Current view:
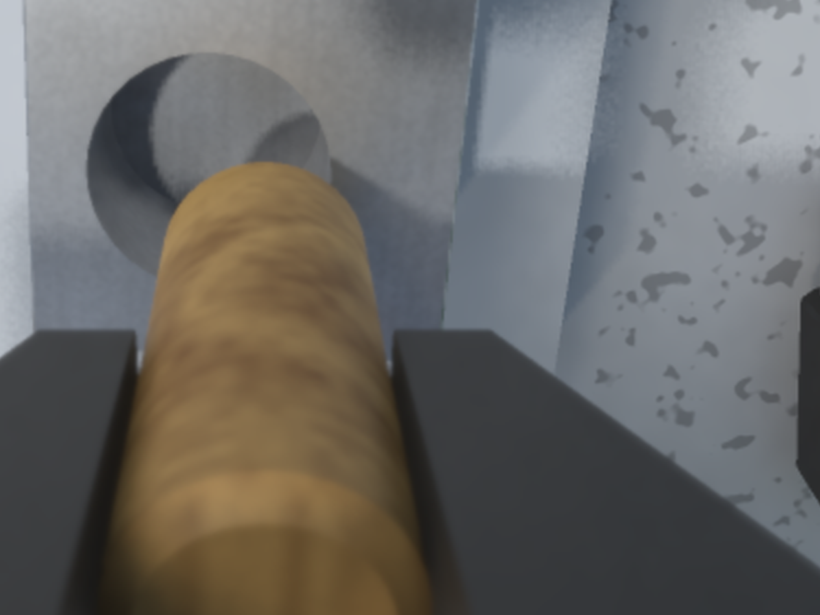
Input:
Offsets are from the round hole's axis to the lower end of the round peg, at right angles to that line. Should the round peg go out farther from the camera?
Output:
No

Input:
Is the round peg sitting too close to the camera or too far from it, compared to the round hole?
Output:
Too far

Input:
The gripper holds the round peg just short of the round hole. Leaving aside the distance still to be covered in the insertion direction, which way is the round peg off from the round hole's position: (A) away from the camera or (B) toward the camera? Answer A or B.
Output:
A

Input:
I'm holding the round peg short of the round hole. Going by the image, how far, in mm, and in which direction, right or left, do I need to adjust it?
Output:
5.7 mm, left

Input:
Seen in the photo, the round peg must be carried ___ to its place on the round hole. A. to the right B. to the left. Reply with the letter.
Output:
B

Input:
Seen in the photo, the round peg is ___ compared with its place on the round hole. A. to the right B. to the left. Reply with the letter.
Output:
A
